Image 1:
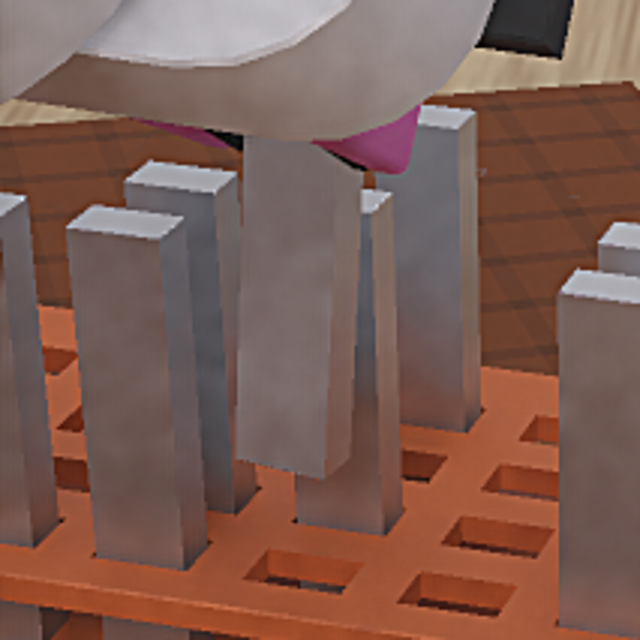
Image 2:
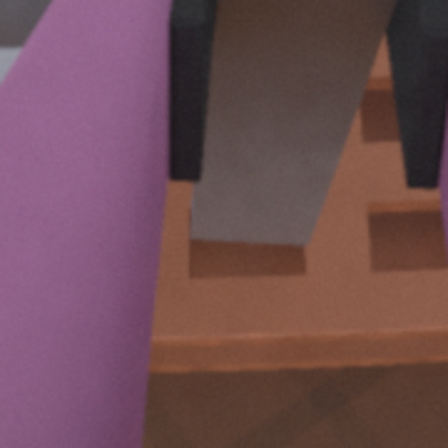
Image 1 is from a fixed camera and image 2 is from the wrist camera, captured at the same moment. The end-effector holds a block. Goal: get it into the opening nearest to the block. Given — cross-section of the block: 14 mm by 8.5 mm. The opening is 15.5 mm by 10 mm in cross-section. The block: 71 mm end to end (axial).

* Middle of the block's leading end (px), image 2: (250, 209)
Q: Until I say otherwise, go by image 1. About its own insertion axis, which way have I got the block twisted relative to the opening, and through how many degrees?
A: Clockwise, through 4 degrees.
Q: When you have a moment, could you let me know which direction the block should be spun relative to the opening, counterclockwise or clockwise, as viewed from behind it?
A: Counterclockwise
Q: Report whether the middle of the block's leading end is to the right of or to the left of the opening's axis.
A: Left
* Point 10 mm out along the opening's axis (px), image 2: (248, 218)
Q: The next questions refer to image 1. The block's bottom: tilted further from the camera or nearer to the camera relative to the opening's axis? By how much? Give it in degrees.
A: 1° nearer
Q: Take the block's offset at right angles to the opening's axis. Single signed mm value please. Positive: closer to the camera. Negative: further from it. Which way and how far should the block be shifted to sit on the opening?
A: -1.8
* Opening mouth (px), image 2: (246, 241)
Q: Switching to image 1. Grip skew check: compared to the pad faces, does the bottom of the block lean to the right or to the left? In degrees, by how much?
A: 4° left
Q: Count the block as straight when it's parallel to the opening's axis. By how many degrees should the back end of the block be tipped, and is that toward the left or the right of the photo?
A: 5°, toward the left.
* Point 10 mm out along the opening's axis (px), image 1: (300, 512)
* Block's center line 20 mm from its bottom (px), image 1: (297, 333)
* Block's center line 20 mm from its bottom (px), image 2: (265, 141)
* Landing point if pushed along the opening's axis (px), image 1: (299, 577)
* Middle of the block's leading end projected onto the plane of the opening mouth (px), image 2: (248, 255)
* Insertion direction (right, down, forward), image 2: [-0.04, 0.47, 0.88]
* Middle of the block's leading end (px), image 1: (292, 459)
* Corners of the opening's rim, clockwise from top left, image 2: (188, 207), (302, 204), (306, 275), (189, 278)
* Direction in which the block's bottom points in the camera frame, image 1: [-0.14, 0.90, 0.42]
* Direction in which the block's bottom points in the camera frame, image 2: [-0.10, 0.51, 0.85]
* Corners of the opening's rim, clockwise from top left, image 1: (268, 548), (365, 563), (340, 594), (241, 579)
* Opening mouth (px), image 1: (303, 571)
